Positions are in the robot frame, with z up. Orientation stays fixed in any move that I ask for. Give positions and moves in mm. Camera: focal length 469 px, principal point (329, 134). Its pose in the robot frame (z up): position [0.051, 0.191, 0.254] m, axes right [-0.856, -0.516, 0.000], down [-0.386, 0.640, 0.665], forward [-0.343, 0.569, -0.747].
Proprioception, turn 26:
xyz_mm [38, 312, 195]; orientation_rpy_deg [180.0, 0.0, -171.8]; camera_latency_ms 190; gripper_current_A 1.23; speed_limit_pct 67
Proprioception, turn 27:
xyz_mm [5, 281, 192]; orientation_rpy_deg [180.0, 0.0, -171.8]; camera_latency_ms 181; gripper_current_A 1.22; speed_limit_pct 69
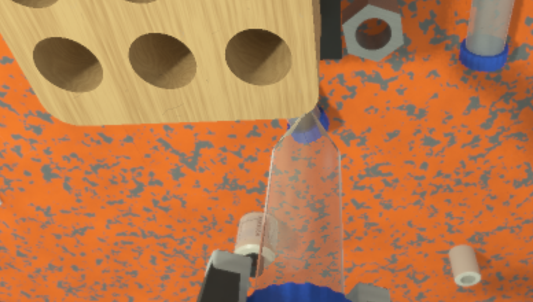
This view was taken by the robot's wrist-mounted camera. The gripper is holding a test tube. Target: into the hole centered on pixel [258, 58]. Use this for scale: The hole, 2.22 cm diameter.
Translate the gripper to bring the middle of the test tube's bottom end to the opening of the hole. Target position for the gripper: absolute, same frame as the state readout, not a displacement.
[28, 274, 183]
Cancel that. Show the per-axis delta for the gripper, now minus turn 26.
[-33, -31, -3]
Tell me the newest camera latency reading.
181 ms
